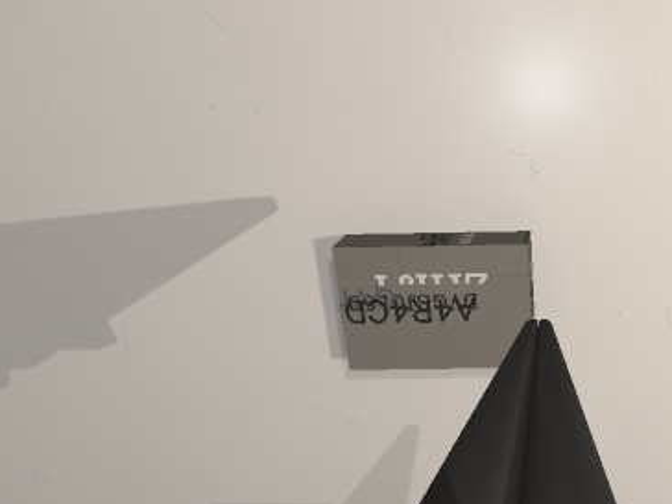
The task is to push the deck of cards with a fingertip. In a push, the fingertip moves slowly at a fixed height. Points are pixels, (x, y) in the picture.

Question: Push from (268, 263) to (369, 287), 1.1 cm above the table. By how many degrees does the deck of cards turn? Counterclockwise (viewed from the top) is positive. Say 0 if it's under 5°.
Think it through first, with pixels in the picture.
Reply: In the picture, it goes mostly right.
The center of mass is at (439, 300).
The push's line passes through the center of mass.
Pushing right, through the center of mass, slides it with almost no turn.
Answer: 0
